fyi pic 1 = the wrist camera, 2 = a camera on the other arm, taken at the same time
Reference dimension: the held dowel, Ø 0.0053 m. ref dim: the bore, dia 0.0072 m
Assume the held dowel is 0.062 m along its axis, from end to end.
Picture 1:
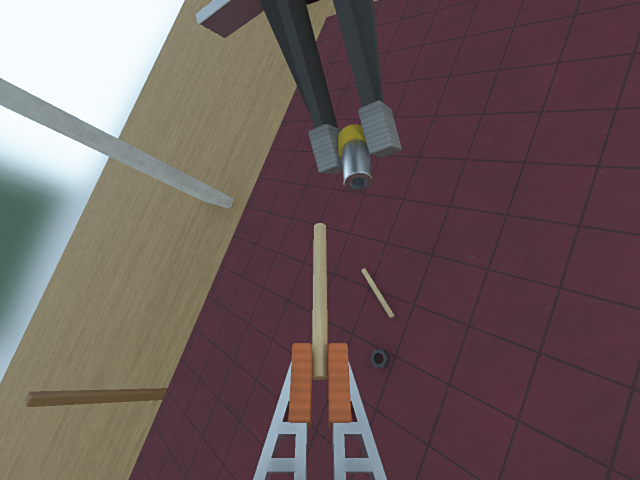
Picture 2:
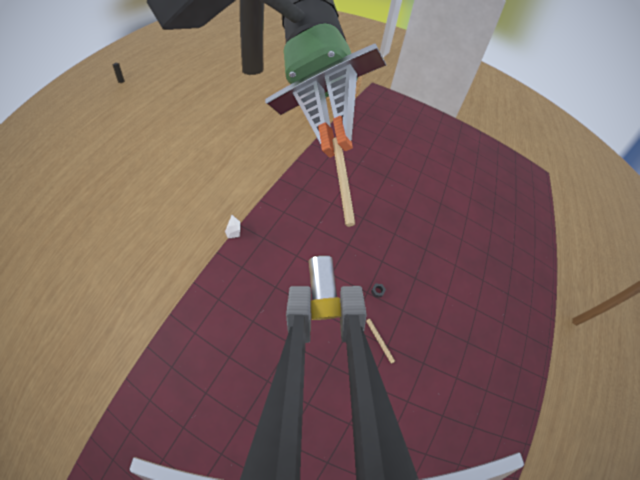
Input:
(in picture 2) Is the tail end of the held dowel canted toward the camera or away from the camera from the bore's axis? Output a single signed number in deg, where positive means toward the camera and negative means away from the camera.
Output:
0
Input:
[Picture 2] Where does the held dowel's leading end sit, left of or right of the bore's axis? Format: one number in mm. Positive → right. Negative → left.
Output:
19.0
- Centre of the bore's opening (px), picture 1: [358, 183]
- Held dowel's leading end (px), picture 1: [319, 226]
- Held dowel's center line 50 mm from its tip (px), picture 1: [319, 340]
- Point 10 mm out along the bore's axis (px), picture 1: [360, 199]
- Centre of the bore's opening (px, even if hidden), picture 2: [320, 259]
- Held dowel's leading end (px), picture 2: [350, 224]
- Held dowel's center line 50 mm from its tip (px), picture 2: [338, 153]
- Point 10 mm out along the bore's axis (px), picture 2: [318, 242]
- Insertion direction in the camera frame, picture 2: [0.10, 0.94, -0.34]
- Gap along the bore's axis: 18.0 mm
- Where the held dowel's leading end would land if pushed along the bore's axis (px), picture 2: [354, 254]
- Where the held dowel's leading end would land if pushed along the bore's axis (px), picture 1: [319, 196]
